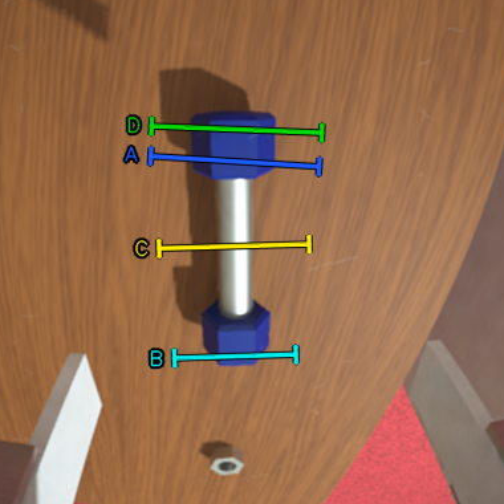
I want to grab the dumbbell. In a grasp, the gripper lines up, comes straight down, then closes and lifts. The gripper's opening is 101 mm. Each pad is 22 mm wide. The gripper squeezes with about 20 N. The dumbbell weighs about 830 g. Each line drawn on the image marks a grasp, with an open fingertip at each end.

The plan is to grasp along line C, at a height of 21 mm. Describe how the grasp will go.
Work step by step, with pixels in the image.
Open fingertips: (159, 248) and (309, 244)
Way in: clear.
The fingers overlap it by 13 mm from their tips.
Width at the pads: 23 mm
Once gripped, the pads press on it head-on.
Weight: about 830 g
Center of mass: (235, 246), 1 mm horizontally from the middle of where it's gripped
The pads can hold that.
Answer: It's held firmly, and lifts cleanly.
